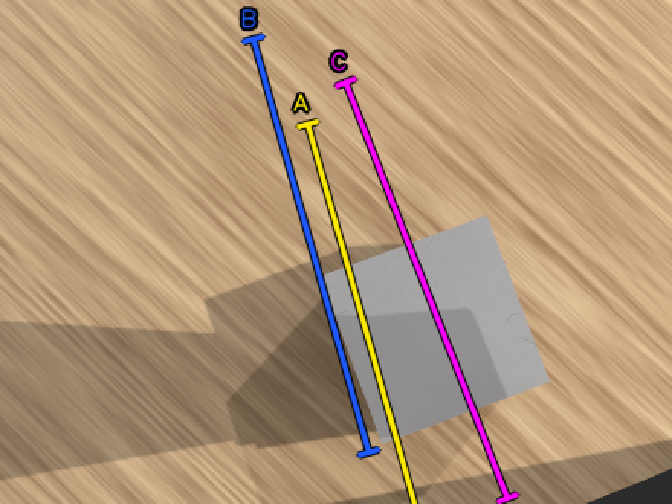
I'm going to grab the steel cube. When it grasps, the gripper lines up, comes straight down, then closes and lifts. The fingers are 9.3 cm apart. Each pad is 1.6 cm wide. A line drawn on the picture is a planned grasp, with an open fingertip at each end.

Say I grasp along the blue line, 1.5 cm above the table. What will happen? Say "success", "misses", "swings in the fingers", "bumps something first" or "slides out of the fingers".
slides out of the fingers
